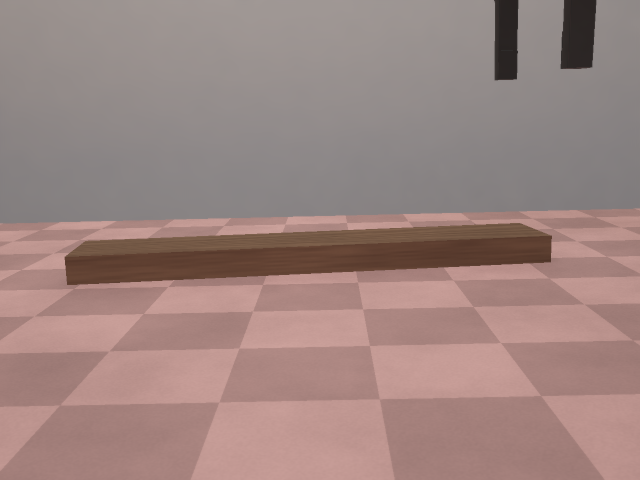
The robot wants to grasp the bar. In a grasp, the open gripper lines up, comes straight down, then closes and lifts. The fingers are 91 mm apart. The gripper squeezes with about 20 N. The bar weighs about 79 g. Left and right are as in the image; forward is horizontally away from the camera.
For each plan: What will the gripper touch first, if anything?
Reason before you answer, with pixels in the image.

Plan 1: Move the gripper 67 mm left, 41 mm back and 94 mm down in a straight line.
Path of the gripper's tip: [535, 74] to [412, 281]
Height above the table: 92 mm to -2 mm
After 103 mm, a finger hits the bar at [405, 230].
Answer: The bar
